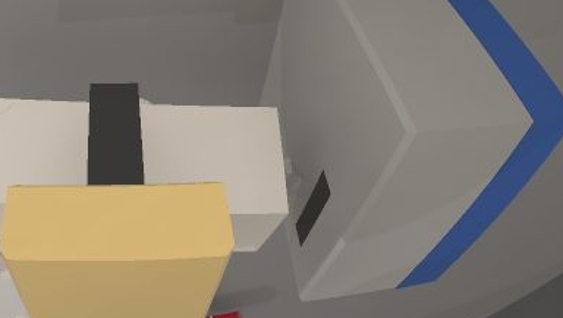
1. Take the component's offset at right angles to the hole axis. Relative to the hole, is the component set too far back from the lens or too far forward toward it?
Too far back from the lens, 5.3 mm.
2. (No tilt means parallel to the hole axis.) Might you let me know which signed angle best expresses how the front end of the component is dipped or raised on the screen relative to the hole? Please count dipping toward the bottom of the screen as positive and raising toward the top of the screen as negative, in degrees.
+2.7°
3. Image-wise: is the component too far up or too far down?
Too far up
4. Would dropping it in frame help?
Yes
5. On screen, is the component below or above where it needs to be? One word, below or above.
above
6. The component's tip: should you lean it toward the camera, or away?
away
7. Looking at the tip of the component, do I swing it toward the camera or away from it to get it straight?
Away
